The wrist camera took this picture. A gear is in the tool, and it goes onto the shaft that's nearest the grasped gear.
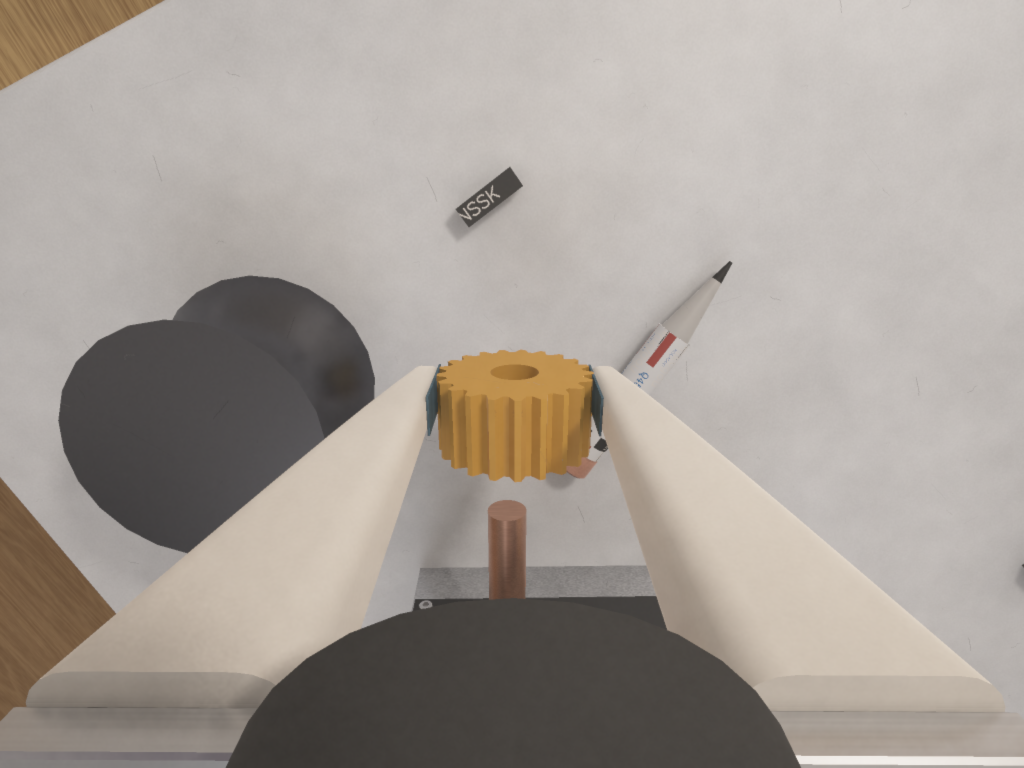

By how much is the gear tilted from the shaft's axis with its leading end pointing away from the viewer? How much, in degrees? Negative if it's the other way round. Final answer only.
0
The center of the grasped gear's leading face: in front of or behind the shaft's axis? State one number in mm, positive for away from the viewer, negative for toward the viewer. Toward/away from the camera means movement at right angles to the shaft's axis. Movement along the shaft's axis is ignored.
-14
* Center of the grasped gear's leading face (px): [514, 444]
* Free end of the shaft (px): [507, 510]
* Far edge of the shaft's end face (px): [507, 499]
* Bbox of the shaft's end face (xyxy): [487, 499, 526, 521]
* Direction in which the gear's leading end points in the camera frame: [0.00, 0.94, 0.34]
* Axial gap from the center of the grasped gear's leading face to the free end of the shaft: 33 mm
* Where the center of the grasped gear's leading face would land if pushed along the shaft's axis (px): [514, 533]
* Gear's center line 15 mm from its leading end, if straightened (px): [514, 399]
